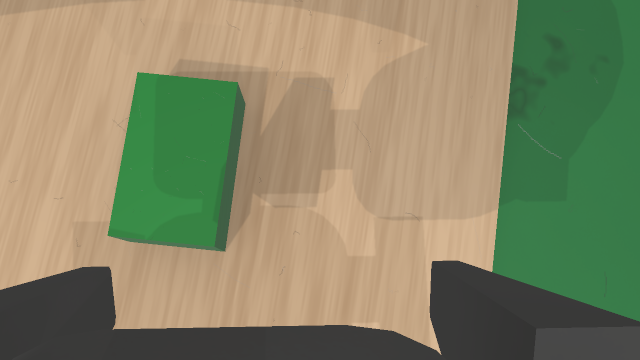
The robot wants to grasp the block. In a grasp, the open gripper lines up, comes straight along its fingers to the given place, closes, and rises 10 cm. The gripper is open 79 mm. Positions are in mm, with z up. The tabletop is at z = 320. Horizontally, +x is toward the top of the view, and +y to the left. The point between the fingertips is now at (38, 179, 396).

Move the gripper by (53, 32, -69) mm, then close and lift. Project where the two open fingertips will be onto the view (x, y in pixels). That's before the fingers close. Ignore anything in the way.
(106, 156) and (306, 153)

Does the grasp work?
Yes

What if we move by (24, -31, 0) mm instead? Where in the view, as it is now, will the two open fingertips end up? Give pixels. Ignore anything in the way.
(241, 198) and (544, 194)

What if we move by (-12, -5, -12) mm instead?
(146, 339) and (442, 334)

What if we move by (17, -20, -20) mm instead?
(211, 232) and (480, 228)
